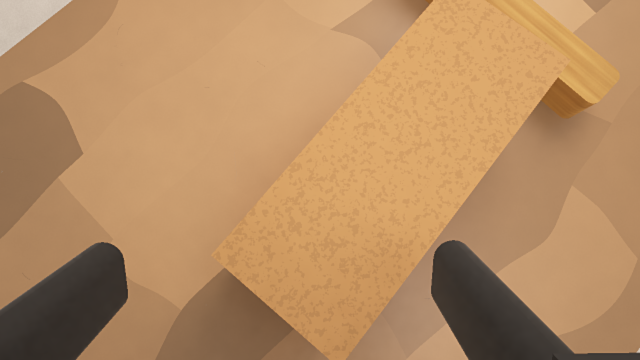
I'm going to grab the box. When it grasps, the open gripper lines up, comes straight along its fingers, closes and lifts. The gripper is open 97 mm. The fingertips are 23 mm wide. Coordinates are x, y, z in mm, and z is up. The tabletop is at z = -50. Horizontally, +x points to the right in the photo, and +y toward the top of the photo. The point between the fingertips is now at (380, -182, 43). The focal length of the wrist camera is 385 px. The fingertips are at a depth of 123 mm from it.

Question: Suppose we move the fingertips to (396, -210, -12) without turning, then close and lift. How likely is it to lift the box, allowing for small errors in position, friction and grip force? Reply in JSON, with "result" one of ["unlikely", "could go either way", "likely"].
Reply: {"result": "unlikely"}

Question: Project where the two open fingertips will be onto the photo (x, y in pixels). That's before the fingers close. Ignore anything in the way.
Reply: (216, 335) and (434, 333)
